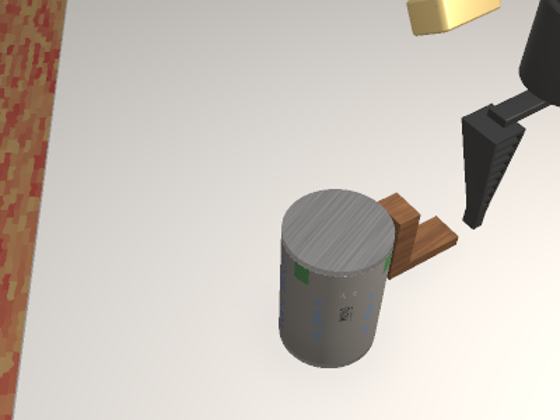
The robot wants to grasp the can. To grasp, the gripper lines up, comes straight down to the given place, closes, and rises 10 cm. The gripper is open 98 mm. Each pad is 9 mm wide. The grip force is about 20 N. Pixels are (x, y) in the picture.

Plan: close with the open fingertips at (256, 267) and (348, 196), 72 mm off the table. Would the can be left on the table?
Yes
